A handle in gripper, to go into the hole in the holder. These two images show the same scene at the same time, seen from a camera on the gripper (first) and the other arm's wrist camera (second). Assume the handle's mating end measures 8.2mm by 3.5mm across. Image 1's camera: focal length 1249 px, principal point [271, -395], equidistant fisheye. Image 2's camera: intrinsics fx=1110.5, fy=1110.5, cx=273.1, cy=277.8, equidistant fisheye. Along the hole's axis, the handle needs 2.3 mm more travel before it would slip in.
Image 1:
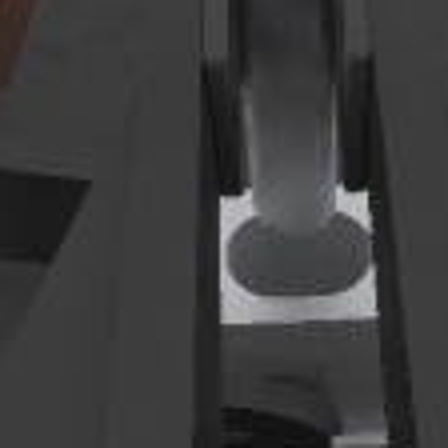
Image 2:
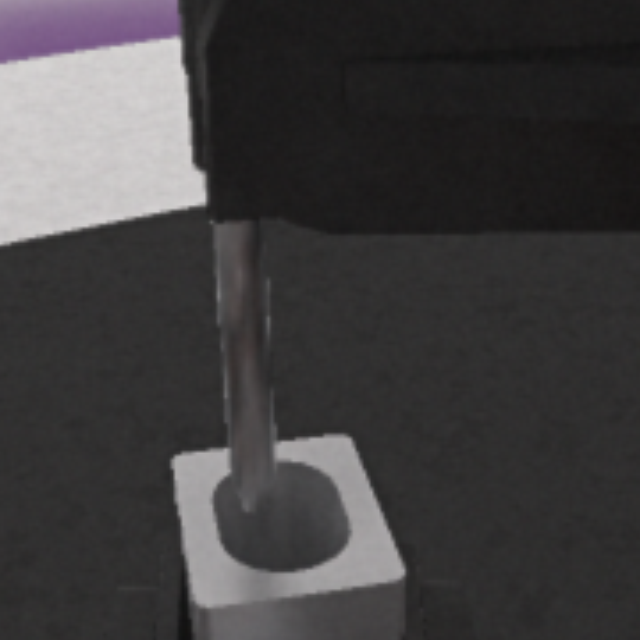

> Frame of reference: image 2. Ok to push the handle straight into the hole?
No. Turn the handle 7° counterclockwise, as seen from its tail end. Then push it straight in.
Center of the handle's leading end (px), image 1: [295, 226]
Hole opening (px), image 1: [299, 253]
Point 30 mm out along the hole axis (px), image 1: [292, 88]
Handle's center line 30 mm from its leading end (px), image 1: [287, 54]
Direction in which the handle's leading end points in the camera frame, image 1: [0.04, 0.85, 0.53]
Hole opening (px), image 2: [280, 512]
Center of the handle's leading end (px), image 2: [255, 495]
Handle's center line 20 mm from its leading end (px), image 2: [241, 266]
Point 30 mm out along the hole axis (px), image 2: [263, 160]
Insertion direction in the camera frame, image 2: [0.04, 0.90, 0.42]
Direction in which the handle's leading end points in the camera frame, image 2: [0.04, 0.90, 0.42]
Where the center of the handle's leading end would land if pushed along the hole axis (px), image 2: [257, 518]
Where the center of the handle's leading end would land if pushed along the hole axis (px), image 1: [295, 237]
